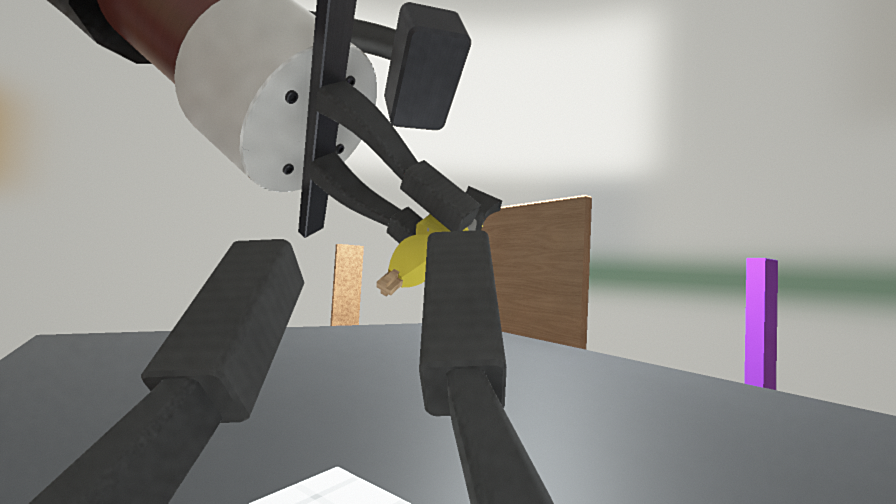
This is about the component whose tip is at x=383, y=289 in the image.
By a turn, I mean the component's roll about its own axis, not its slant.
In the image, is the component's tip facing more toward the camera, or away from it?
Toward
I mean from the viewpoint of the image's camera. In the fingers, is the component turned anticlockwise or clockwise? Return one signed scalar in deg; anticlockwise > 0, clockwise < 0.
14.0
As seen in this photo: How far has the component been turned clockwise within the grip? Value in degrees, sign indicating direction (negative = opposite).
-14.0
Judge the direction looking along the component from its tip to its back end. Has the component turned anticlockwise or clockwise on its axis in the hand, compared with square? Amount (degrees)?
Anticlockwise, 14.0 deg
